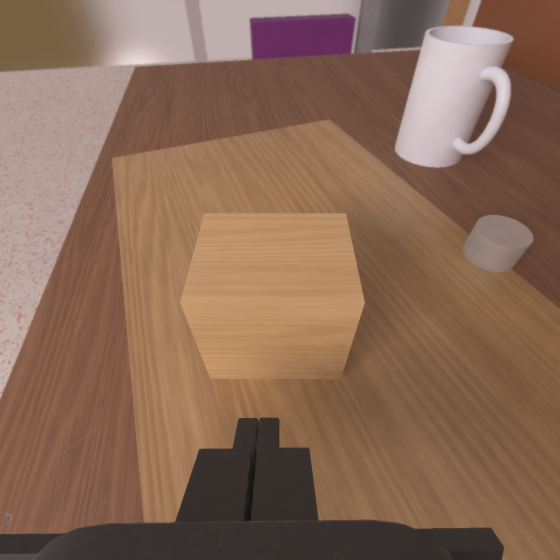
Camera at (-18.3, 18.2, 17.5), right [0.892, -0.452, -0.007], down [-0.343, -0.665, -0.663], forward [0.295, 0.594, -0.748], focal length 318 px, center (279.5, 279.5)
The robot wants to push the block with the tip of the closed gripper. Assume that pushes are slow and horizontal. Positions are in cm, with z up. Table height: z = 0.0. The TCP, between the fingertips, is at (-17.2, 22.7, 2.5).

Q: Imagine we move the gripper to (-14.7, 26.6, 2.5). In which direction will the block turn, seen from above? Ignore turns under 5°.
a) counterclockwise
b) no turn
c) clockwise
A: b
